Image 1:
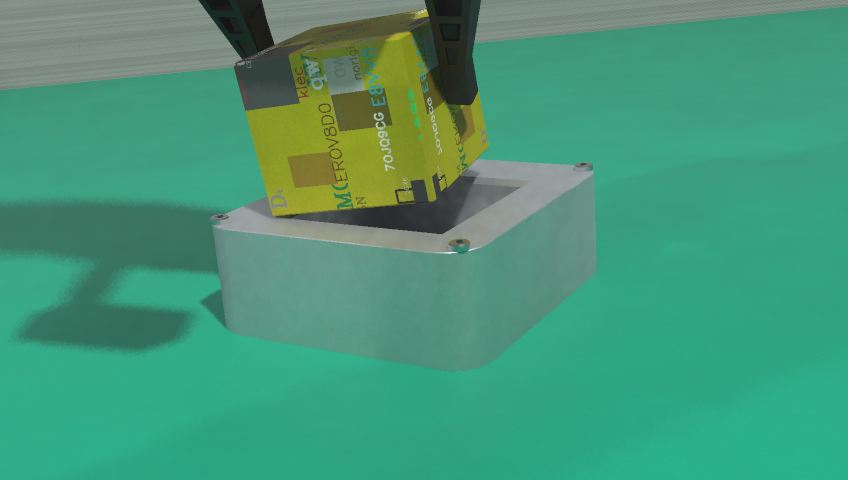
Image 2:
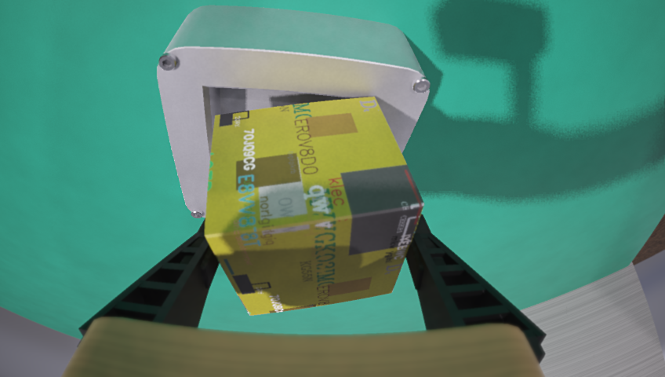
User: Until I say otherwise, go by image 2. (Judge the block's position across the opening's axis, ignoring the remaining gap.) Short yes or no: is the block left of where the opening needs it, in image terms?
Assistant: No
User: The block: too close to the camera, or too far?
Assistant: Too close
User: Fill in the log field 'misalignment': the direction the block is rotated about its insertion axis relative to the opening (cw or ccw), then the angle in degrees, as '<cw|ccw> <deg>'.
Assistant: ccw 10
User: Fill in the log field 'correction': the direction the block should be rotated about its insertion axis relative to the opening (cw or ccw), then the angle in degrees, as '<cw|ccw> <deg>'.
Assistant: cw 10
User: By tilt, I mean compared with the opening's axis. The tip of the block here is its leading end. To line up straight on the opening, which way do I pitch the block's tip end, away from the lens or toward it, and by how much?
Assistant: Toward the lens, 4°
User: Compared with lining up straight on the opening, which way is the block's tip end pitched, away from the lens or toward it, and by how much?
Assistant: Away from the lens, 4°
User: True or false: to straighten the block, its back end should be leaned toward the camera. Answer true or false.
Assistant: false
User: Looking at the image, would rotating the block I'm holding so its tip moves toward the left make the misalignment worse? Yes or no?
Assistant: Yes
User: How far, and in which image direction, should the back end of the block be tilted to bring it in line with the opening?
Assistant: 6° to the left
